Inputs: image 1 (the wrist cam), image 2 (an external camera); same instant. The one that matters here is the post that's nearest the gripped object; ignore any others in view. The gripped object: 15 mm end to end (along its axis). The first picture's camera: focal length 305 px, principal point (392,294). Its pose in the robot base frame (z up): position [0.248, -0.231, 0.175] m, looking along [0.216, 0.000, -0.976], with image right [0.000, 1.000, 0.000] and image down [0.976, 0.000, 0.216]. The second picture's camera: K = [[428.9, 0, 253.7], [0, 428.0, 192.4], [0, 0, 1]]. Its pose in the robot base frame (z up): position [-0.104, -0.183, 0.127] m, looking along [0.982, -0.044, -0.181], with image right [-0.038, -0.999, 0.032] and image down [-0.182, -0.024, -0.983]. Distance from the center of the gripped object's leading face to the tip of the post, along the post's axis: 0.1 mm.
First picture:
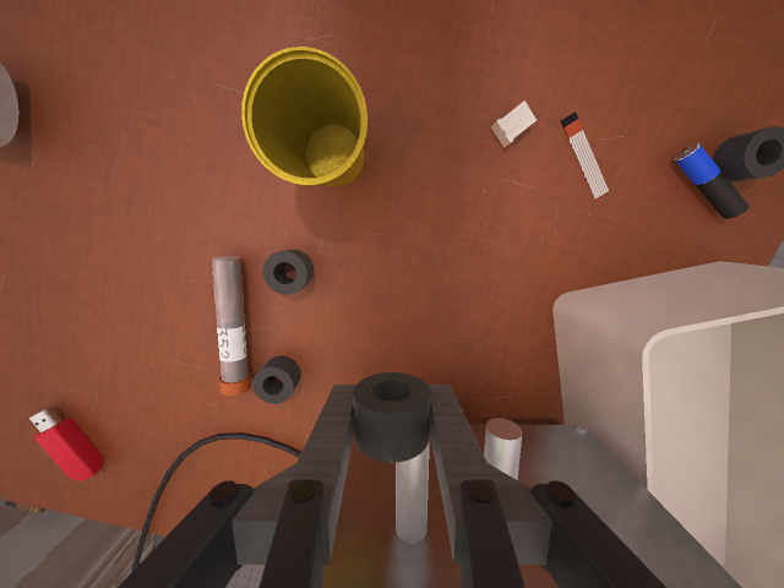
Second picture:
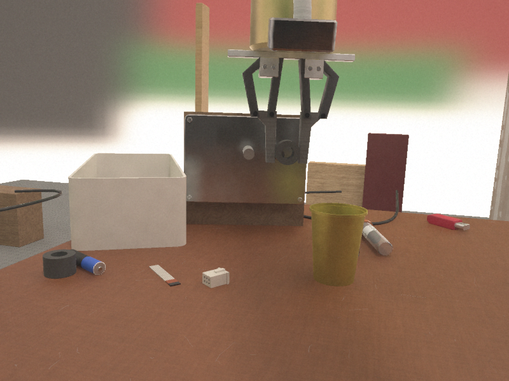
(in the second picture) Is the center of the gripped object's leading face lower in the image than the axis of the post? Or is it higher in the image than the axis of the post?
higher

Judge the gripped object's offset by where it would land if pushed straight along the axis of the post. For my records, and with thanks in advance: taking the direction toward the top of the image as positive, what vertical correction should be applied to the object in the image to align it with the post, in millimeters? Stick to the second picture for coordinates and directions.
-3.3 mm
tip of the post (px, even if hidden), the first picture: (412,428)
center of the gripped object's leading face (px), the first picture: (392,435)
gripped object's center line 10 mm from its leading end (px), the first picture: (392,406)
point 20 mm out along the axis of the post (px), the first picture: (413,371)
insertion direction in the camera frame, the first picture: [0.00, 0.98, 0.22]
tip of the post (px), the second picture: (279,154)
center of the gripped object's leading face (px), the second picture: (286,151)
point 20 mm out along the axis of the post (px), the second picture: (281,157)
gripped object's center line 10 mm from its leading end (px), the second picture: (287,152)
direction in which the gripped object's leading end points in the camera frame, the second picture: [-0.04, -0.18, 0.98]
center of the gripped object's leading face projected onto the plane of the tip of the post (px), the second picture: (286,151)
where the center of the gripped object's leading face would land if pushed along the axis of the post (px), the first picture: (392,435)

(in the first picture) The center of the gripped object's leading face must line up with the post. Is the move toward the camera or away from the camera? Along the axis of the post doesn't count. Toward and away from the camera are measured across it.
away

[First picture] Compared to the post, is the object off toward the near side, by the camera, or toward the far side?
Toward the near side, 3.8 mm.
